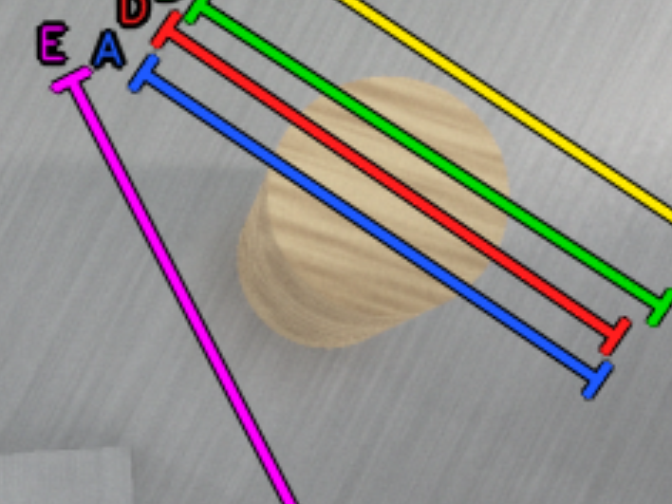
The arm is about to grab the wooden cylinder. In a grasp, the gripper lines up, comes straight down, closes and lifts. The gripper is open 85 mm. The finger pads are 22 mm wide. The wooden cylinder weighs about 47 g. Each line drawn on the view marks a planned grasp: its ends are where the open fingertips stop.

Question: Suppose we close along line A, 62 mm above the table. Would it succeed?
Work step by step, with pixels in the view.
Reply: Open fingertips: (143, 73) and (597, 379)
Way in: clear.
The fingers overlap it by 23 mm from their tips.
Width at the pads: 33 mm
Once gripped, the pads press on it head-on.
Weight: about 47 g
Center of mass: (352, 232), 1 mm horizontally from the middle of where it's gripped
The pads can hold that.
Answer: Yes
